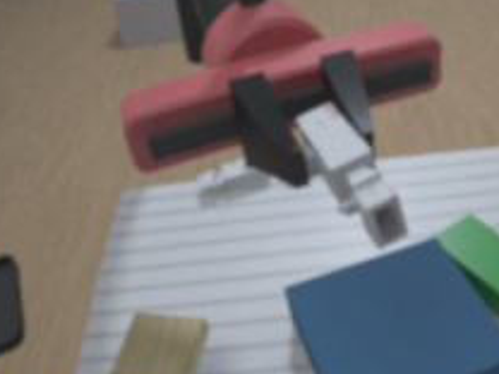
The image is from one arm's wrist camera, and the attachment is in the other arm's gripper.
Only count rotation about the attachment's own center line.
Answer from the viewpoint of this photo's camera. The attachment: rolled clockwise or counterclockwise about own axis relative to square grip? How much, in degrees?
Counterclockwise, 10°
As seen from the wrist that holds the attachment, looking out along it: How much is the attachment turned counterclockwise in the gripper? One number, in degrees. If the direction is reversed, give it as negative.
-10
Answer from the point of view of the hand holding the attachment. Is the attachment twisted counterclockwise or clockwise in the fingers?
Clockwise
